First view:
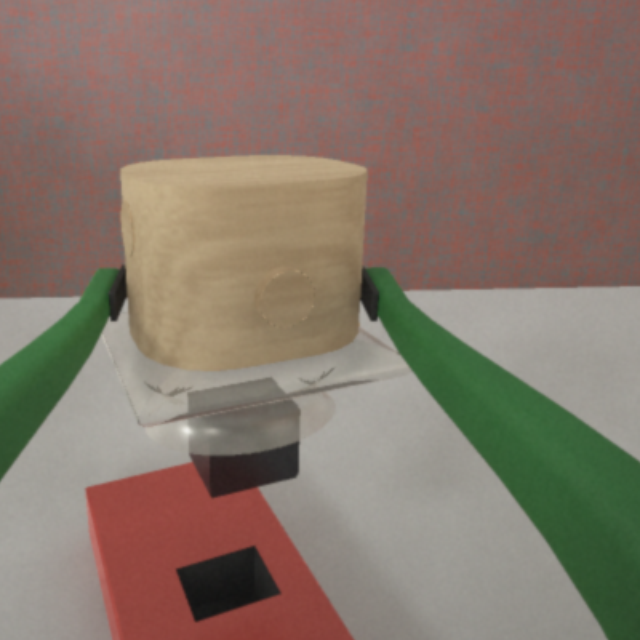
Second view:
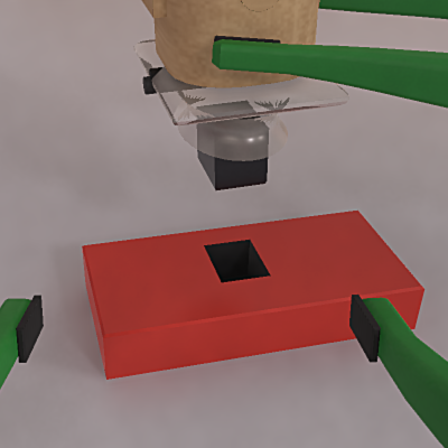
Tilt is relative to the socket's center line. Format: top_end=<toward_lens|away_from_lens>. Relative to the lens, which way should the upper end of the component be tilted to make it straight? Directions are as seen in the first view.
top_end=toward_lens

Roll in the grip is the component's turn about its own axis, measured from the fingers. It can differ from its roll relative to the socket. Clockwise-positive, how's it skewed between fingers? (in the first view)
-20°

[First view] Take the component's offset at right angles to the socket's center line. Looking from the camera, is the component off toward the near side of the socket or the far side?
Far side

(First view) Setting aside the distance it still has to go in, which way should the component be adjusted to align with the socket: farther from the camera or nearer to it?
Nearer

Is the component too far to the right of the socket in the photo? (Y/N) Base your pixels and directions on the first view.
Y

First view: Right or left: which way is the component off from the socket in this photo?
It's off to the right.

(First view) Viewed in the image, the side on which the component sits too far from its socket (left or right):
Right
